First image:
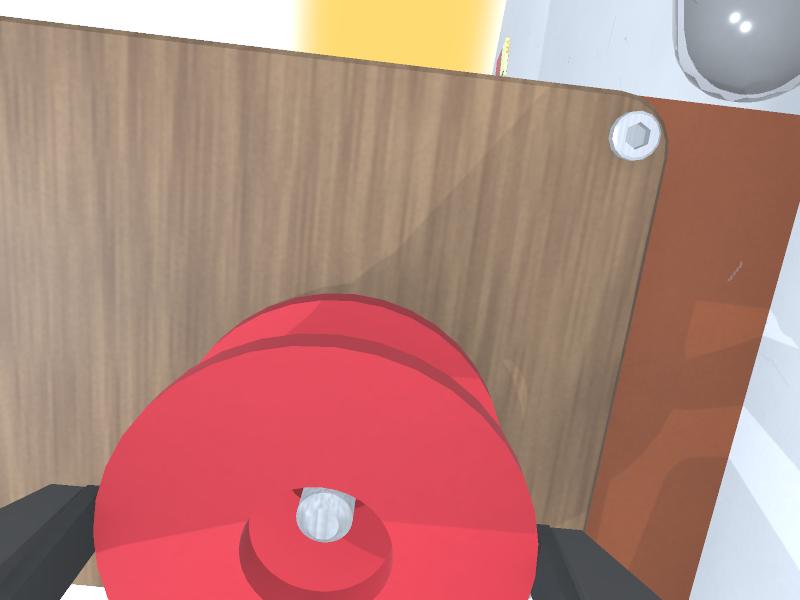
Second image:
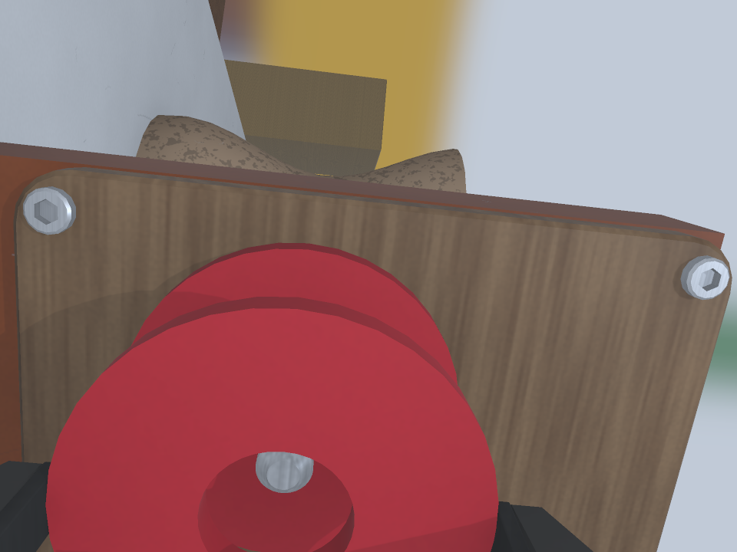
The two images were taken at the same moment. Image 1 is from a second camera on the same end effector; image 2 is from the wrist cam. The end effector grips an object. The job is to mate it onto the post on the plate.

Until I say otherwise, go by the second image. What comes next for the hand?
It's lined up and straight, so slide it straight on.

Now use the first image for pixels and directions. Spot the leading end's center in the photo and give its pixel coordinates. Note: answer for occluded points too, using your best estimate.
(321, 530)

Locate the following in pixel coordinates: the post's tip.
(322, 525)

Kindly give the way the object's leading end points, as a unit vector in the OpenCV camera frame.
[0.00, -0.25, 0.97]

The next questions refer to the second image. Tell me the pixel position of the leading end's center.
(280, 496)

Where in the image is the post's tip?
(283, 475)

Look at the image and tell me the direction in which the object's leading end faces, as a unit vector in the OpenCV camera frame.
[-0.04, -0.25, 0.97]

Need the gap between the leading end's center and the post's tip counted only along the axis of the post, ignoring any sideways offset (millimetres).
2.4 mm

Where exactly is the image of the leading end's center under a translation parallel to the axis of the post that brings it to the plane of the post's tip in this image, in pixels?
(281, 483)

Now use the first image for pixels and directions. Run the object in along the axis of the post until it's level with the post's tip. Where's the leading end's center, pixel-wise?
(324, 517)
